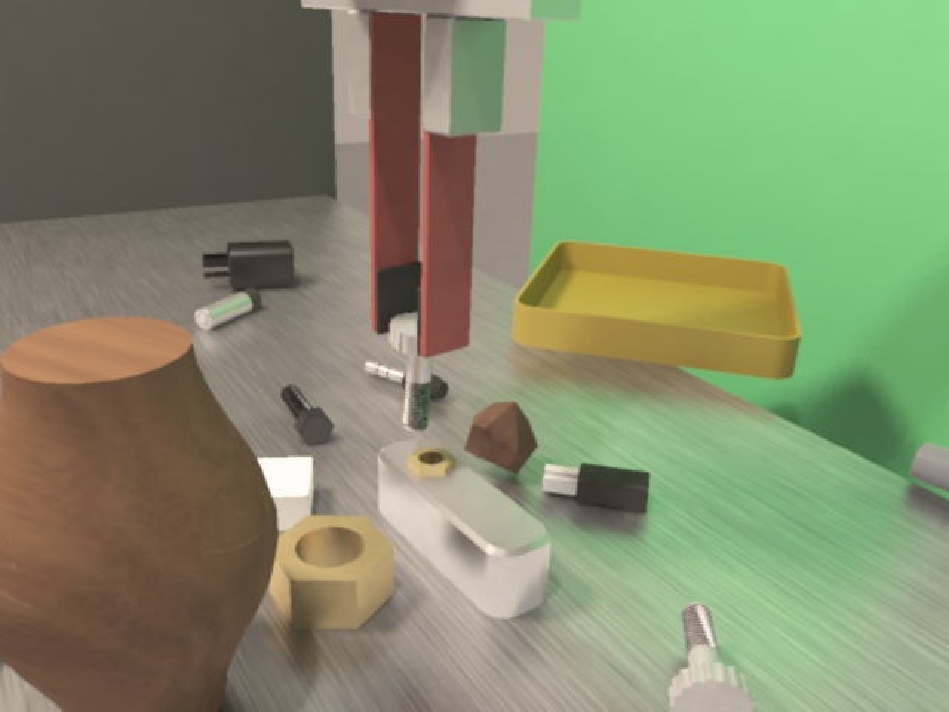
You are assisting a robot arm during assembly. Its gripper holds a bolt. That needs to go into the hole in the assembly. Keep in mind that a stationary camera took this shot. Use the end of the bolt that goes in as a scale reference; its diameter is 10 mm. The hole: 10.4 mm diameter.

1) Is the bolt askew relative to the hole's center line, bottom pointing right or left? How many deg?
left, 2.8°

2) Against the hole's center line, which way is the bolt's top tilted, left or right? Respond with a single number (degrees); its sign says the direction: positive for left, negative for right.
-2.8

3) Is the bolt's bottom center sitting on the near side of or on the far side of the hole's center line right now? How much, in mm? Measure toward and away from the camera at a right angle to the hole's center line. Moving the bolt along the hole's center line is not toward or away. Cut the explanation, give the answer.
far side, 1.8 mm

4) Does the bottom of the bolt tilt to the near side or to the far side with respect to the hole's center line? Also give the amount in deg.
far side, 2.8°
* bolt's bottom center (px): [415, 425]
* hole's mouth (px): [431, 458]
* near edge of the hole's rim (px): [431, 464]
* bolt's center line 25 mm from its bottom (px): [419, 369]
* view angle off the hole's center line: 60.5°
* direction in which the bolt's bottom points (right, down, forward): [-0.09, 0.90, 0.43]
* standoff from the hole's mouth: 13.4 mm
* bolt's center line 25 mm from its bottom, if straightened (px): [416, 367]
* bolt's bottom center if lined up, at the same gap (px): [431, 428]
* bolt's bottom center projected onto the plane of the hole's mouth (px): [415, 455]
